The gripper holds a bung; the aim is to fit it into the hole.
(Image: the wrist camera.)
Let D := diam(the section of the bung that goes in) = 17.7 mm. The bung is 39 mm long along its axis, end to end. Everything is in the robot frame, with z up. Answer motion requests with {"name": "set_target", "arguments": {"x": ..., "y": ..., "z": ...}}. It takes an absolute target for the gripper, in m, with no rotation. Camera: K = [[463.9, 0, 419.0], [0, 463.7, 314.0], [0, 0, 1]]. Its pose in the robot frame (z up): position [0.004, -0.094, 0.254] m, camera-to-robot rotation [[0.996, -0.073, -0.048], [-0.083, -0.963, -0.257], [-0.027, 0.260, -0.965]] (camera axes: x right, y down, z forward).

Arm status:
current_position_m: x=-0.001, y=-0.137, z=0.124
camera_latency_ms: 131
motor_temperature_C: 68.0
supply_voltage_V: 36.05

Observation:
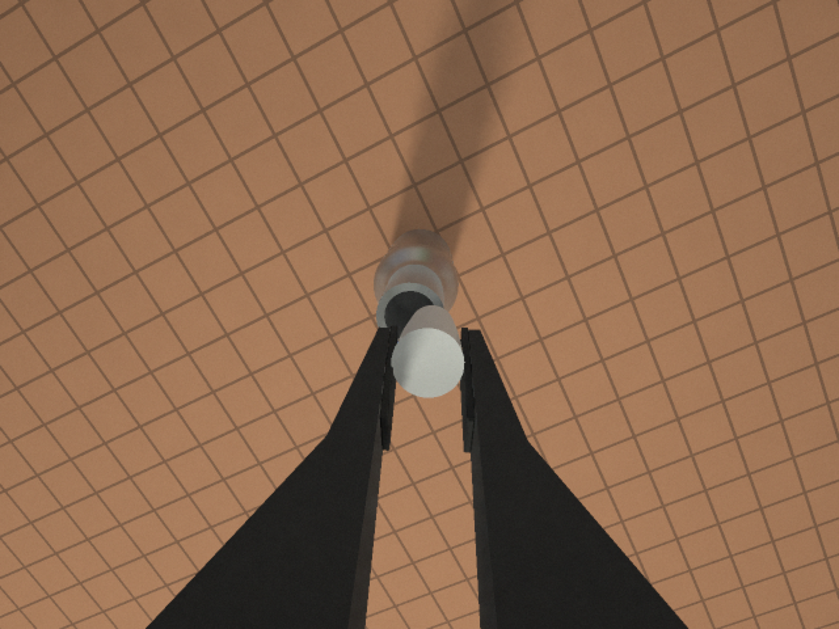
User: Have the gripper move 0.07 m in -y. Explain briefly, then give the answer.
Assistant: Now at x=-0.001, y=-0.137, z=0.124
Move by x=0.000, y=-0.070, z=0.000
x: -0.001 + 0.000 = -0.001
y: -0.137 - 0.070 = -0.207
z: 0.124 + 0.000 = 0.124
Final answer: {"name": "set_target", "arguments": {"x": -0.001, "y": -0.207, "z": 0.124}}
